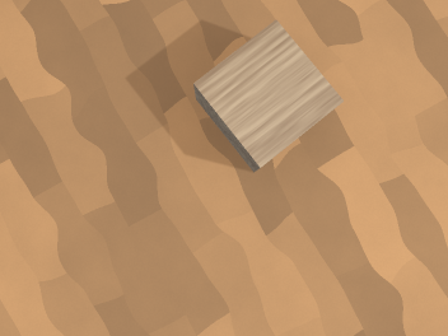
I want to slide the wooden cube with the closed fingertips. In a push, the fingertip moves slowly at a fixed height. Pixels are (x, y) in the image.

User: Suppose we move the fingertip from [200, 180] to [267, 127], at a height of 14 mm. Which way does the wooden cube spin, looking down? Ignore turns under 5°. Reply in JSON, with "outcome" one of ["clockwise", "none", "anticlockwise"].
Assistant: {"outcome": "anticlockwise"}
